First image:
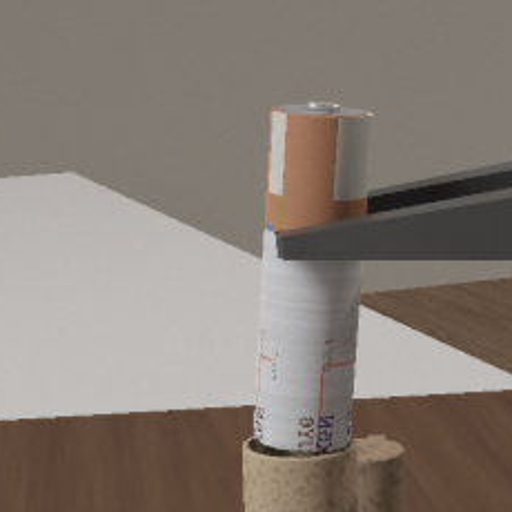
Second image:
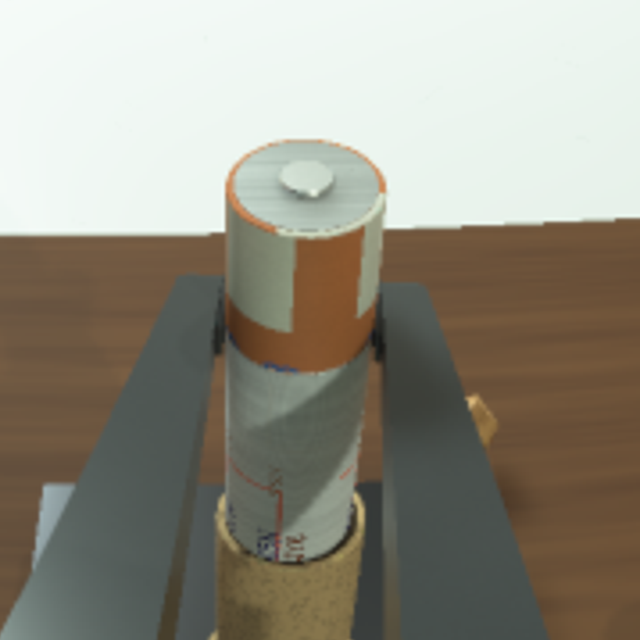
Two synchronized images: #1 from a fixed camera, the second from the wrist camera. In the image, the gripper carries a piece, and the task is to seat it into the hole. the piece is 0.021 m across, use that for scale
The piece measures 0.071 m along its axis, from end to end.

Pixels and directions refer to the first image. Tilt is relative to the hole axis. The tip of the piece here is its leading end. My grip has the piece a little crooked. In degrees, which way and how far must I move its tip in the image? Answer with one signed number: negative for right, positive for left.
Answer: -5.2°
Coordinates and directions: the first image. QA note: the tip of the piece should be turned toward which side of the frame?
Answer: Right
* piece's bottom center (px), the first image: [301, 439]
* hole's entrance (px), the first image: [299, 443]
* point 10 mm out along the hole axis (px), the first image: [298, 398]
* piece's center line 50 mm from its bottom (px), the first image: [316, 207]
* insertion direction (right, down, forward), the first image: [0.03, 0.95, 0.31]
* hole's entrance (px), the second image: [291, 514]
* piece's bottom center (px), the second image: [288, 512]
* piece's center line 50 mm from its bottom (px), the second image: [301, 296]
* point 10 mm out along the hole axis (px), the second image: [294, 473]
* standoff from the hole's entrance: 1.0 mm
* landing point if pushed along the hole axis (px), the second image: [287, 516]
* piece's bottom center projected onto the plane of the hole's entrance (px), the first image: [301, 443]
